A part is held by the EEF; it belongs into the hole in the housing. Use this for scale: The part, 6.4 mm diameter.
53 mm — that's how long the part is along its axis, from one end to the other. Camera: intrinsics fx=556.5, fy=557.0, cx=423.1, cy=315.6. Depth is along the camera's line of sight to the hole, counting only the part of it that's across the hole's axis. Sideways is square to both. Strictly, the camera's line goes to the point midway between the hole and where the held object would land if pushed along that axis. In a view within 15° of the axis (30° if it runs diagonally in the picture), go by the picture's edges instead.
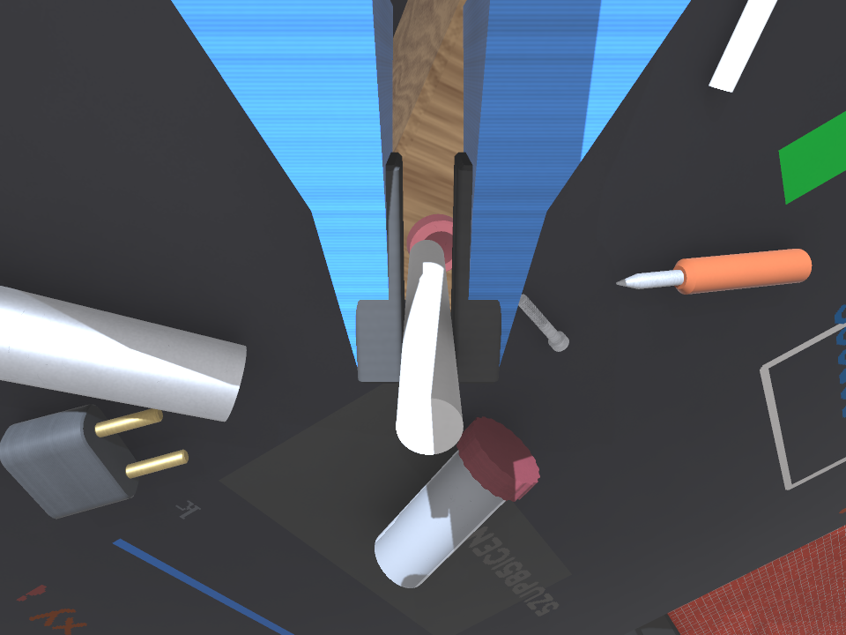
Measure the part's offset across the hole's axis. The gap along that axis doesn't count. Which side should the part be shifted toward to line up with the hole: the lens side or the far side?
the far side

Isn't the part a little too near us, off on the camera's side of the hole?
Yes

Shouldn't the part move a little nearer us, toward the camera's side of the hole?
No

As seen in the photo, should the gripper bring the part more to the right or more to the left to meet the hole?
It should bring it more to the right.

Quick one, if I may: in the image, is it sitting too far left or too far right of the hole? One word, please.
left

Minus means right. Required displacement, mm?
-2.8 mm

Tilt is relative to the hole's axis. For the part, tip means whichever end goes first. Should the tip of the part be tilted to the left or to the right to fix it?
The tip should be tilted to the left.

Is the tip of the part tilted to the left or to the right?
The tip is tilted to the right.

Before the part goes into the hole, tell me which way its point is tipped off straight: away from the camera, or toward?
Away

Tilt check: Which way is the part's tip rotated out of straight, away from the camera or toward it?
The tip is rotated 15° away from the camera.
